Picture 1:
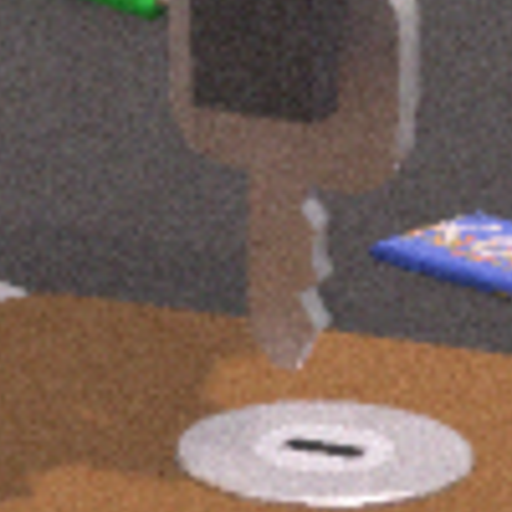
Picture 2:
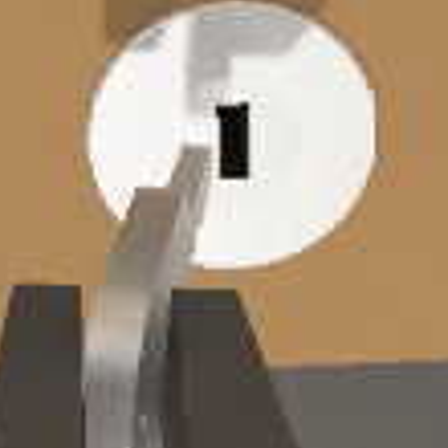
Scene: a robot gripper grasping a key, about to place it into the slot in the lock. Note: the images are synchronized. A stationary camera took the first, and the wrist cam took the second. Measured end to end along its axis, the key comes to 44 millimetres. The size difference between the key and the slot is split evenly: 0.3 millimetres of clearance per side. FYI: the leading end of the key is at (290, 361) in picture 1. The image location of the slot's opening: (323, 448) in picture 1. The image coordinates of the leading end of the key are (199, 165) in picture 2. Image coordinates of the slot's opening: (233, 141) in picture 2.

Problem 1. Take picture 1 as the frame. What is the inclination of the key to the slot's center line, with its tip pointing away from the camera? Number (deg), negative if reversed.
13
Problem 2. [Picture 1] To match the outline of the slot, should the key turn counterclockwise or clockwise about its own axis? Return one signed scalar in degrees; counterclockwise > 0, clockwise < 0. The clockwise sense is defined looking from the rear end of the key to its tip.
5
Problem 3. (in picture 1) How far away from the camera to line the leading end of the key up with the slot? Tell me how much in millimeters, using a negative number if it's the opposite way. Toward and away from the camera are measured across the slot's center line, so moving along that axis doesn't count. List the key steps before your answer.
Picture 1: tip at (290, 361), slot at (323, 448)
Picture 2: tip at (199, 165), slot at (233, 141)
Let g be the gap along the axis, d the offset away from picture 1's camera, and s the offset to the right in picture 1
s ≈ -3.4 mm
In picture 1 it looks 8.1 mm out along the axis: 0.94 g + 0.33 d = 8.1
In picture 2 it looks -3.6 mm across the axis (right is positive): 0.99 d + 0.16 s = -3.6
Solving: g = 9.7 mm, d = -3.1 mm
Final answer: 3.1
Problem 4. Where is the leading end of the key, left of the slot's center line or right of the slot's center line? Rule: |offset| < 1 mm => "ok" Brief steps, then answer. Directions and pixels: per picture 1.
Tip at (290, 361), slot at (323, 448)
Gap along the axis ≈ 9.7 mm
Pushed straight in, it lands at (288, 458)
Its miss has a component of 35.4 px left
Scale that way ≈ 10.51 px/mm
Offset = 35.4 / 10.51 = 3.4 mm
Final answer: left
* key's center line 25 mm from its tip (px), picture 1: (291, 127)
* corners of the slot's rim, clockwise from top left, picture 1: (278, 447), (291, 437), (369, 449), (357, 459)
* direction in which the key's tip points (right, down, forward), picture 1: [0.04, 0.79, 0.61]
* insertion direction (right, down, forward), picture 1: [0.00, 0.91, 0.41]
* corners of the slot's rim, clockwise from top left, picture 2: (216, 103), (250, 102), (250, 178), (217, 179)
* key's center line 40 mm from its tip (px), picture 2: (114, 432)
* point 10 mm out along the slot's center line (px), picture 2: (244, 185)
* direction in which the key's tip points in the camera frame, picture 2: [0.23, -0.59, 0.77]
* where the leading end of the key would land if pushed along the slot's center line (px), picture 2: (191, 123)
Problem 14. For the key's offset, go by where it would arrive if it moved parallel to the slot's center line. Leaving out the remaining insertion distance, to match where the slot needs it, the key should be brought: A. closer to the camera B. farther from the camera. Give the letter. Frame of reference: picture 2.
B
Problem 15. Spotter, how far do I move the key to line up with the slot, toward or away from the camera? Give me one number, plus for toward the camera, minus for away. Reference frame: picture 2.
-2.7 mm
